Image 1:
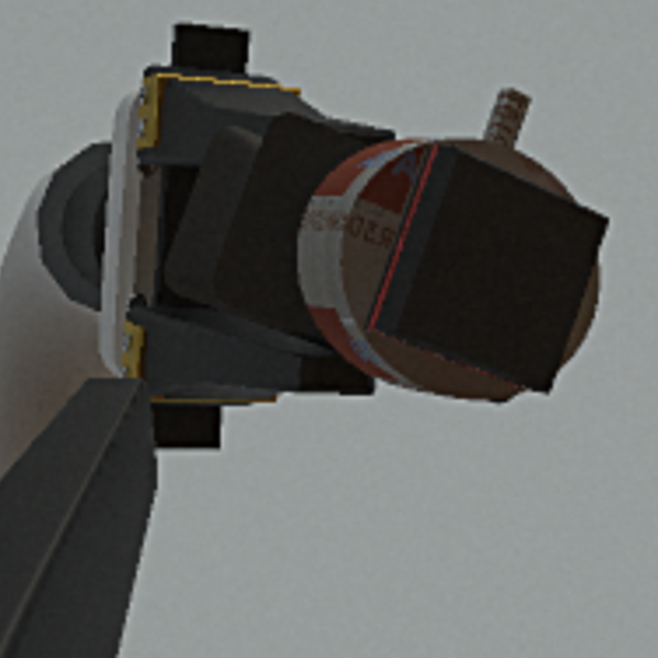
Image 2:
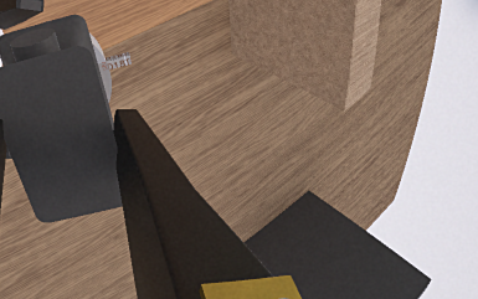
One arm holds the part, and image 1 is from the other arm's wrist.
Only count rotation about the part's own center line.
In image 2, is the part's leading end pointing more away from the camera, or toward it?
away
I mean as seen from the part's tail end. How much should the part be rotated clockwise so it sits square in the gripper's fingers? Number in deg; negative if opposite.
+17
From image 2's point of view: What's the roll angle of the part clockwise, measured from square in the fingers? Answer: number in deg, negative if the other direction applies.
-17
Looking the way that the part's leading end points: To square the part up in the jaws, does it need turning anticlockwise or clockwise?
clockwise
